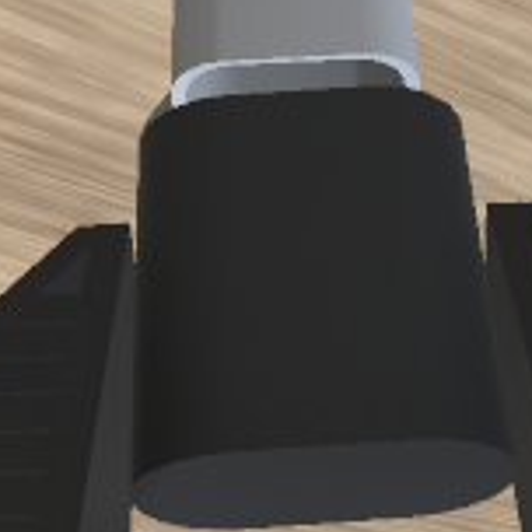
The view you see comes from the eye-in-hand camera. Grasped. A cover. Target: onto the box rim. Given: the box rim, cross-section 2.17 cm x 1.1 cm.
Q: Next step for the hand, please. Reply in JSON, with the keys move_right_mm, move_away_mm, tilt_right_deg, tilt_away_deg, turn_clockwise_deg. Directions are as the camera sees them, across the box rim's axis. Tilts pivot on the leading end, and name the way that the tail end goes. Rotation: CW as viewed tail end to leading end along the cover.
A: {"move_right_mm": -0.2, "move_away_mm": 0.0, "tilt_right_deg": -1, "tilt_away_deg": 0, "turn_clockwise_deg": 0}
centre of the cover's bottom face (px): (300, 143)
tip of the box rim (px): (295, 94)
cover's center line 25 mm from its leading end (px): (321, 439)
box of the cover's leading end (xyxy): [138, 83, 461, 197]
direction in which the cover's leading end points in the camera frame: [-0.06, -0.77, 0.63]
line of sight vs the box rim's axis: 56.2 deg
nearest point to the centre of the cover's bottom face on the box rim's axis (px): (298, 143)
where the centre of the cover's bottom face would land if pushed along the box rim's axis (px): (298, 94)
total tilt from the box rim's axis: 0.9 deg
